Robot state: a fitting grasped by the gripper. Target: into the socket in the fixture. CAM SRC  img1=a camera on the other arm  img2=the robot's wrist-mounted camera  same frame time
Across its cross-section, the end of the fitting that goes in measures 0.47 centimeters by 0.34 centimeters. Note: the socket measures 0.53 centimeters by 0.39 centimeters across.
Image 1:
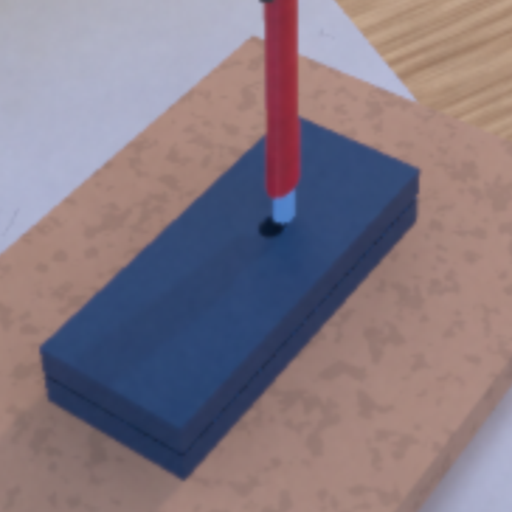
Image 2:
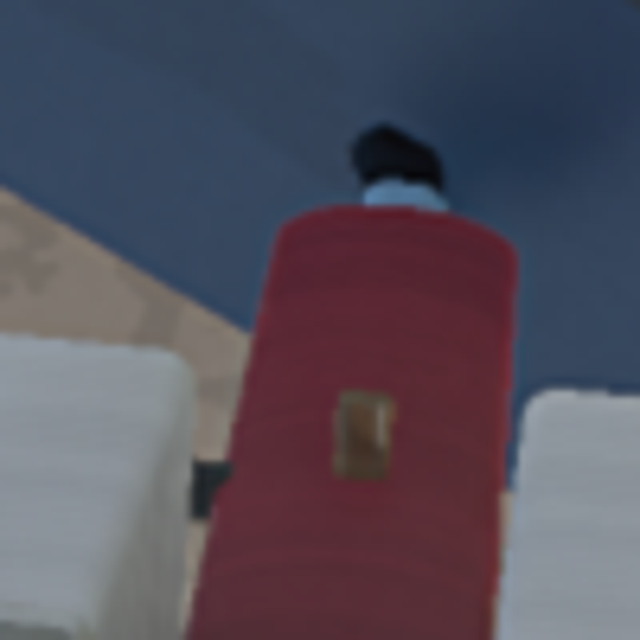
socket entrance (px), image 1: [271, 226]
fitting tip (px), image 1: [283, 216]
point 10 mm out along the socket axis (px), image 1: [271, 183]
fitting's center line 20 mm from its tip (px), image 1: [282, 110]
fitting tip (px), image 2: [402, 212]
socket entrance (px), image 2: [396, 167]
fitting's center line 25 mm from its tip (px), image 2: [380, 362]
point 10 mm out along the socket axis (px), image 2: [341, 225]
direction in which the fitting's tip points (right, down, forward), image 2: [-0.05, -0.40, 0.91]
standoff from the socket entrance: 2 mm
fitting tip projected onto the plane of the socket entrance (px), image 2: [411, 202]
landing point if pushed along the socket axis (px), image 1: [283, 224]

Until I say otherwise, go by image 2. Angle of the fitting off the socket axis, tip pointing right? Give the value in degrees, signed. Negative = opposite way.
-14.1

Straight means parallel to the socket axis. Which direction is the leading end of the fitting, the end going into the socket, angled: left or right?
left

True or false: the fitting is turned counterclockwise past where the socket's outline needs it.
True

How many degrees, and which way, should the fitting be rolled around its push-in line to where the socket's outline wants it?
22.5° clockwise.

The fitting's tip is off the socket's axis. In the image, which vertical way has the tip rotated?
Down

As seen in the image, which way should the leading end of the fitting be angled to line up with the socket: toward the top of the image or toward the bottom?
top

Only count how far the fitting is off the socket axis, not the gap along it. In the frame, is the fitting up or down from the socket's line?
It's down from the line in the frame.
